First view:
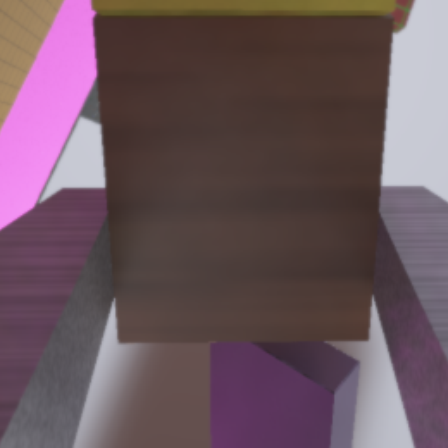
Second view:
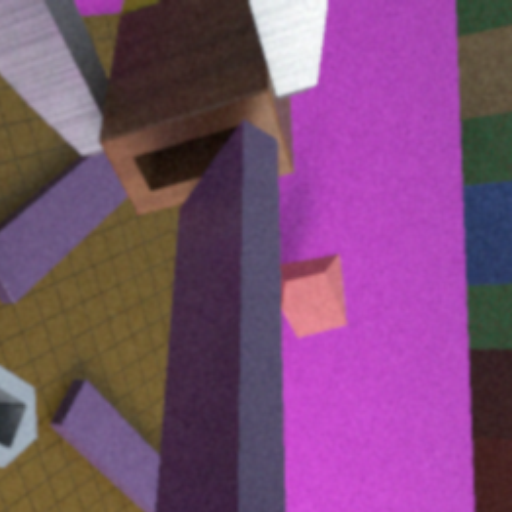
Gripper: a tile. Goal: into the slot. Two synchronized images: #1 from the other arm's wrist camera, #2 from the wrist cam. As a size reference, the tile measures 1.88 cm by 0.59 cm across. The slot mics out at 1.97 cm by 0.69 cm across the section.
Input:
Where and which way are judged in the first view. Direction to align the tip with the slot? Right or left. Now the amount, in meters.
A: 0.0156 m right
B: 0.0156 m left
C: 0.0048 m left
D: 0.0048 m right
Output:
C
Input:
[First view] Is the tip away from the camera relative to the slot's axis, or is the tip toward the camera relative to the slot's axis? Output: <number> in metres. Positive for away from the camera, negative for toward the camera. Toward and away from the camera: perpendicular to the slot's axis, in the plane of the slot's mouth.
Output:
+0.0001
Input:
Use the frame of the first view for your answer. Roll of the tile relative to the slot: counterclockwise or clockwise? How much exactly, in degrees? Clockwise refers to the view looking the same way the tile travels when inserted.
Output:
Counterclockwise, 38.7 degrees
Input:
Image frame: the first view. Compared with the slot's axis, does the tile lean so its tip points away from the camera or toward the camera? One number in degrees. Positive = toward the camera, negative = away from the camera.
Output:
+1.1
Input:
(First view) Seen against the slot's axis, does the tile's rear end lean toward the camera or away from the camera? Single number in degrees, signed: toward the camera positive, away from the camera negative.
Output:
-1.1
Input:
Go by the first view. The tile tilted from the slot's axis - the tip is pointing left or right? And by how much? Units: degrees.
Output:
Right, 0.9 degrees
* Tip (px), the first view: (282, 337)
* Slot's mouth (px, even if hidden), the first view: (243, 297)
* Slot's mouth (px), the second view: (198, 158)
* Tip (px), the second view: (226, 174)
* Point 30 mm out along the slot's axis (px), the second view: (190, 294)
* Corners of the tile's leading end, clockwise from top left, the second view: (243, 118), (277, 138), (210, 223), (179, 207)
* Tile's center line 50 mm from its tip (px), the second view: (217, 450)
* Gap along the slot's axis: 0.0062 m
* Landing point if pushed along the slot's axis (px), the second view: (226, 149)
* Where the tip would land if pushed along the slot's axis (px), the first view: (283, 297)
